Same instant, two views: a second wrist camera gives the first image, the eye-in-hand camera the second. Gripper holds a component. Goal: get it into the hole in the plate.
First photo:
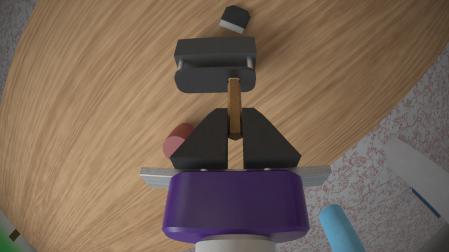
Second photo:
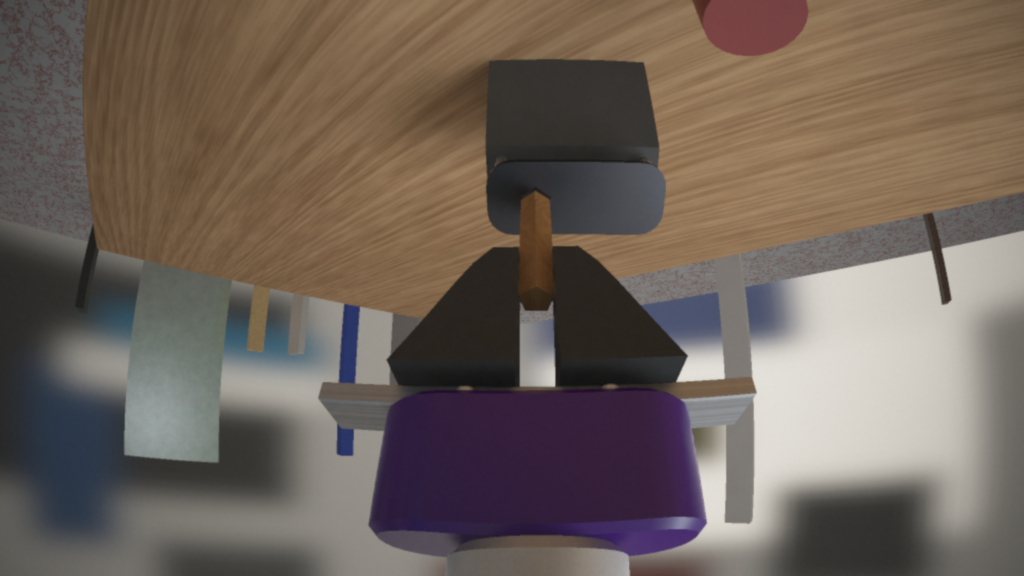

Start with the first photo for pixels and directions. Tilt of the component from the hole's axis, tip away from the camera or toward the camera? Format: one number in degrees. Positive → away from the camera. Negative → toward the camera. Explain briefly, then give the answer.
If it were straight, the component would be seen about 49° from end-on
It's seen about 41° from end-on
Its tail end leans 49 - 41 = 8° toward the camera, so its tip points away from the camera
So: 8
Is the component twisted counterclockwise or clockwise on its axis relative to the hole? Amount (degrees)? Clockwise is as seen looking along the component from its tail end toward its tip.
1° counterclockwise
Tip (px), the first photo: (233, 82)
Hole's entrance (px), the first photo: (233, 81)
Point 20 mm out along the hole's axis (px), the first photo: (234, 98)
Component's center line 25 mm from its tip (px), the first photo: (234, 102)
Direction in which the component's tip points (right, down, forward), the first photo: [0.01, -0.80, 0.59]
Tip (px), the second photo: (535, 203)
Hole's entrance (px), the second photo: (535, 201)
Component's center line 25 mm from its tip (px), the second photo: (535, 237)
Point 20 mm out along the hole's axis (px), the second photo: (536, 221)
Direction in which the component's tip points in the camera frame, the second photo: [0.04, -0.65, 0.76]
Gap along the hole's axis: 2.0 mm
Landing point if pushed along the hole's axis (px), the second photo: (535, 201)
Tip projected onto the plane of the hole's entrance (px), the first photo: (233, 81)
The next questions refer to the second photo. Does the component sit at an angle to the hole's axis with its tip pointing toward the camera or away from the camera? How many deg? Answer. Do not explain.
8° toward
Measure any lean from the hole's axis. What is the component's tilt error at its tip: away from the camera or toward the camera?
The tip is off by 8° toward the camera.
